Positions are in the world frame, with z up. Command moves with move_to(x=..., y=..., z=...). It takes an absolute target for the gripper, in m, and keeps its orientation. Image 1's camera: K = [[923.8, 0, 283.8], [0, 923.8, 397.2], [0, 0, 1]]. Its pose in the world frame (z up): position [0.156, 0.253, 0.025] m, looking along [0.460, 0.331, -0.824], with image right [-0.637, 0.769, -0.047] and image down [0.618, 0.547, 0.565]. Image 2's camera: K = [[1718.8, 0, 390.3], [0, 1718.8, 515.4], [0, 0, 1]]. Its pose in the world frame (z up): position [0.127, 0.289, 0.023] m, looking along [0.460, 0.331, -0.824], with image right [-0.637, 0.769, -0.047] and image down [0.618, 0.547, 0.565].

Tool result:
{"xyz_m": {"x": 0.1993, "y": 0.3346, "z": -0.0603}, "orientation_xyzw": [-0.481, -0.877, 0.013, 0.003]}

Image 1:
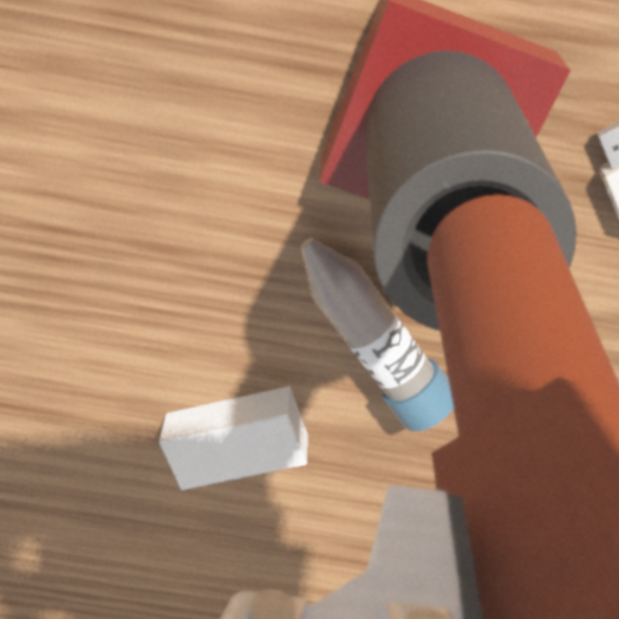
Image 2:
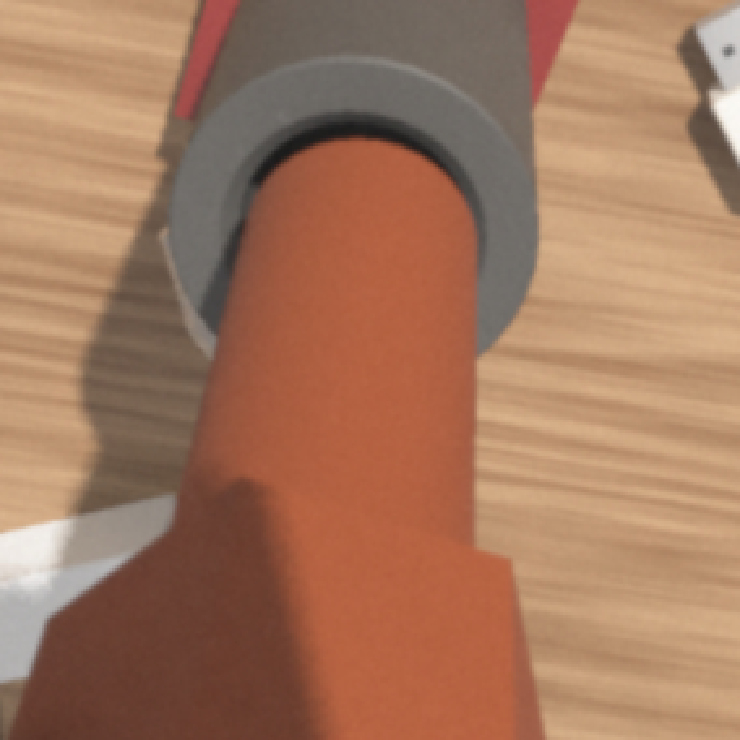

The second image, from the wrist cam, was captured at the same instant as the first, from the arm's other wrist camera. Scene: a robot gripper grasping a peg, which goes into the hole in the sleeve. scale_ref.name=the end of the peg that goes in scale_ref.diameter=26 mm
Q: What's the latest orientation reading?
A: [-0.481, -0.877, 0.013, 0.003]
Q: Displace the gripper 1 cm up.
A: move_to(x=0.1993, y=0.3346, z=-0.0503)
